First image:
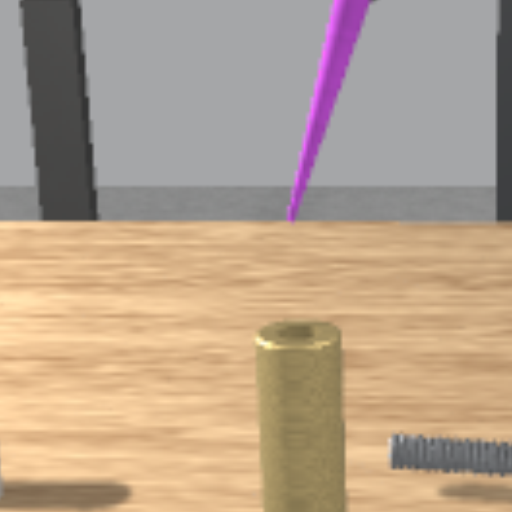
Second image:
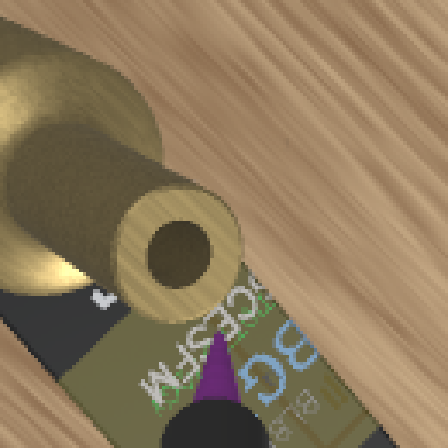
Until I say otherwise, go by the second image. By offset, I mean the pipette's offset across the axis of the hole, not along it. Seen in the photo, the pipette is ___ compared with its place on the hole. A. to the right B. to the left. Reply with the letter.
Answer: B
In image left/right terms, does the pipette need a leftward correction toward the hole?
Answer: No
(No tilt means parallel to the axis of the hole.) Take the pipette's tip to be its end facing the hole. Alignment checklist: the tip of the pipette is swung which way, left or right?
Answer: right
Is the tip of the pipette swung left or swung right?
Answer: It's swung right.
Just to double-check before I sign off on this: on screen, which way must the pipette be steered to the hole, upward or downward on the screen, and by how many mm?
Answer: Upward, 3.8 mm
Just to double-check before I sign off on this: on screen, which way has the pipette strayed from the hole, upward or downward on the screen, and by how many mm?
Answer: Downward, 3.8 mm
